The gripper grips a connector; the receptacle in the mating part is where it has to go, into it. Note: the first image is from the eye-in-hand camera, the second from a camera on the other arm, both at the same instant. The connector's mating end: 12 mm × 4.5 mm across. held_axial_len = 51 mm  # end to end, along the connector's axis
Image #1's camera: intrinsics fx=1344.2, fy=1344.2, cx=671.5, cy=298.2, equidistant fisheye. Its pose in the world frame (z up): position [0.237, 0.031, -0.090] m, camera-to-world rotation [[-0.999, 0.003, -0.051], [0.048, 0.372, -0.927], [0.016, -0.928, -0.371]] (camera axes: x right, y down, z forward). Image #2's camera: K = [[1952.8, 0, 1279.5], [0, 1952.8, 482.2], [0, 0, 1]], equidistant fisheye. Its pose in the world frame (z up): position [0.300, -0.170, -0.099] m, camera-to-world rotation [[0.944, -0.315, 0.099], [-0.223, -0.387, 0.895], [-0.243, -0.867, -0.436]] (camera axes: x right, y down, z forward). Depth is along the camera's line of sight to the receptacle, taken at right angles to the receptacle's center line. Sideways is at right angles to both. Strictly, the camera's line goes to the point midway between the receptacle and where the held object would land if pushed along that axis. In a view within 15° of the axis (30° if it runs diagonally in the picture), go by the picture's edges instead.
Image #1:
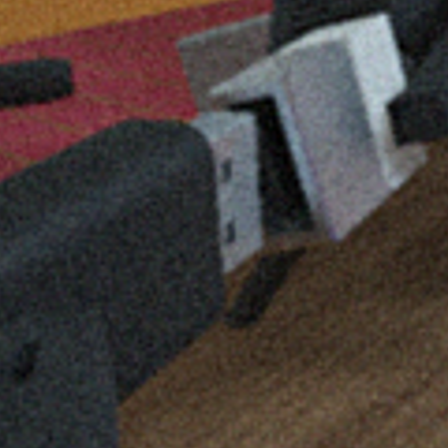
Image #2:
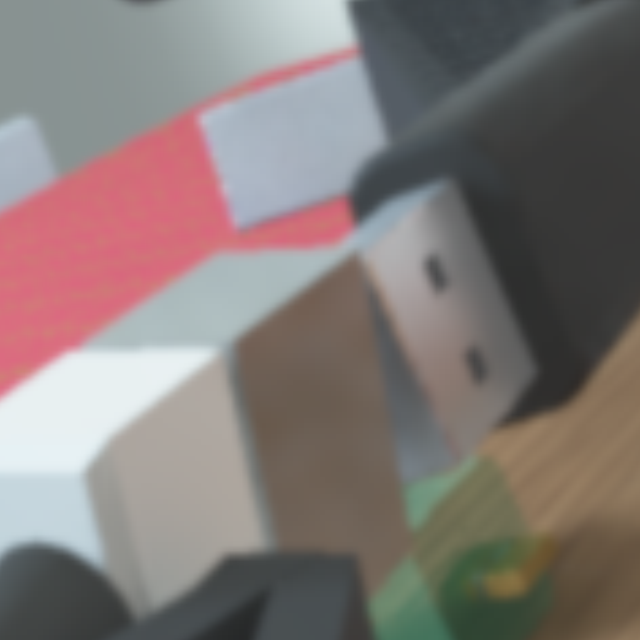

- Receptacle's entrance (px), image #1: [270, 167]
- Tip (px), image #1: [235, 179]
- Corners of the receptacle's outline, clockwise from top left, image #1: [224, 104], [274, 92], [317, 229], [268, 239]
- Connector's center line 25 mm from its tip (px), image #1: [78, 282]
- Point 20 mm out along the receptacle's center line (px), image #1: [154, 253]
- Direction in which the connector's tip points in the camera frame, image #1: [0.17, -0.36, 0.92]
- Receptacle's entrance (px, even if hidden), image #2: [318, 399]
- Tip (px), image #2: [378, 375]
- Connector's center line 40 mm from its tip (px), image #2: [612, 139]
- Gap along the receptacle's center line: 2.6 mm
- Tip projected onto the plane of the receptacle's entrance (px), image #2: [356, 395]
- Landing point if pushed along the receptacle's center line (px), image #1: [249, 169]
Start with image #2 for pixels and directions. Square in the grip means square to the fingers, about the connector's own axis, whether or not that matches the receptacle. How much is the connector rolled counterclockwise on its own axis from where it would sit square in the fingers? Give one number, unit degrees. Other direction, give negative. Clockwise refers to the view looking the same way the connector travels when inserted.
-4
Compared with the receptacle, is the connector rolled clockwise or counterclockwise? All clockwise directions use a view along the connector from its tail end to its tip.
Clockwise
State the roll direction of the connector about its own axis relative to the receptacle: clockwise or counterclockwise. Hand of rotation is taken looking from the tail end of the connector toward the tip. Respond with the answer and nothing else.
Clockwise
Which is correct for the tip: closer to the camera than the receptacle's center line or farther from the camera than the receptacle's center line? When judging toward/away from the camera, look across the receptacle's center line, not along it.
Closer
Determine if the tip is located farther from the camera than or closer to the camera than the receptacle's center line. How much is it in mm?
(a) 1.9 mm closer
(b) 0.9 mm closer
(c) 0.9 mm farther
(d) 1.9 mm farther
a
